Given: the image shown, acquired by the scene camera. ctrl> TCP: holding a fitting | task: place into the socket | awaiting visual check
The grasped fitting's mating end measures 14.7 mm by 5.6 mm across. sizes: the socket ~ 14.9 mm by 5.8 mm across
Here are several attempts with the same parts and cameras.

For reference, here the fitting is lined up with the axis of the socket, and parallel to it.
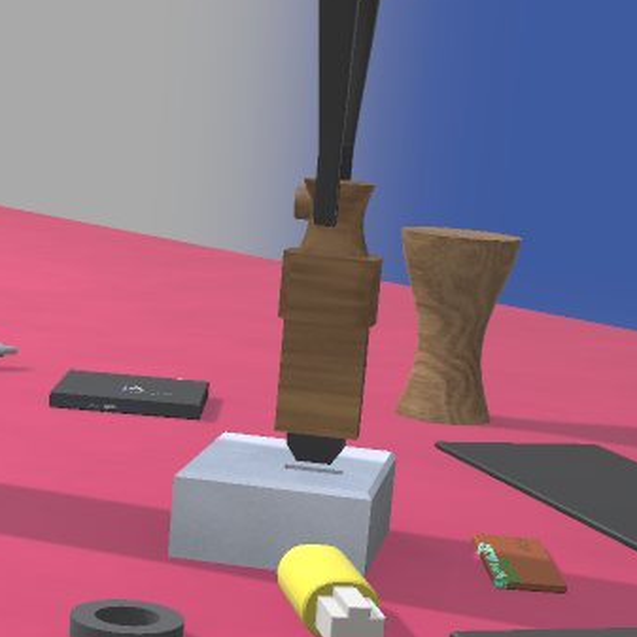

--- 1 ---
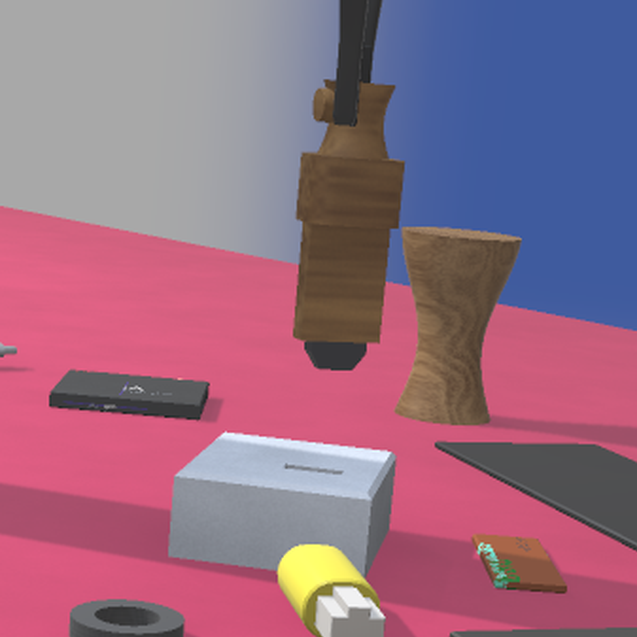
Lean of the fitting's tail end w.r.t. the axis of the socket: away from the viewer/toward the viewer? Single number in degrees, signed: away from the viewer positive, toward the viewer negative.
0

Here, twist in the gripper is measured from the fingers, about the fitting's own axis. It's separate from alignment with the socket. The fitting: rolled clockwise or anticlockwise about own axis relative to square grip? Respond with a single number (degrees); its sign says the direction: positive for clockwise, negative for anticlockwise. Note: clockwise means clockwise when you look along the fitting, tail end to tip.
-29
